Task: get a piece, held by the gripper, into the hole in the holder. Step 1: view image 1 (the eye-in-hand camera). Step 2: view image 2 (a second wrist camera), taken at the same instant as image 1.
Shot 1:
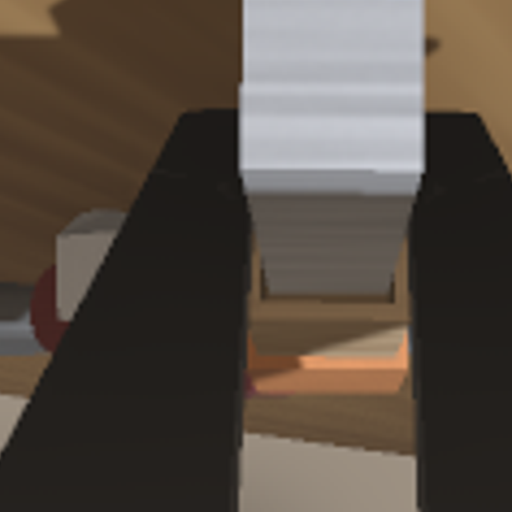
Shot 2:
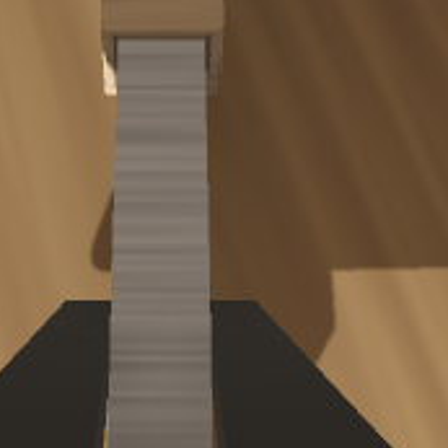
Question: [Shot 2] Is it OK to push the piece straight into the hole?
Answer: Yes. It's lined up and straight, so push it straight in.
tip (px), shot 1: (329, 233)
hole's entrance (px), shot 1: (327, 235)
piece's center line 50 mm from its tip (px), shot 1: (331, 107)
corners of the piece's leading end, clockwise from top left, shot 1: (270, 175), (388, 176), (388, 293), (269, 292)
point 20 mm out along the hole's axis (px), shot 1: (327, 195)
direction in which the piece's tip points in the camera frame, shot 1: [0.00, 0.23, 0.97]
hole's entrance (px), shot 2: (162, 63)
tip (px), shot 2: (161, 65)
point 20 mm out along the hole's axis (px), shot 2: (162, 210)
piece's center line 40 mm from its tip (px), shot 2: (160, 383)
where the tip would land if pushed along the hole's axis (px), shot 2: (161, 63)
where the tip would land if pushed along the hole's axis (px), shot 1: (329, 234)
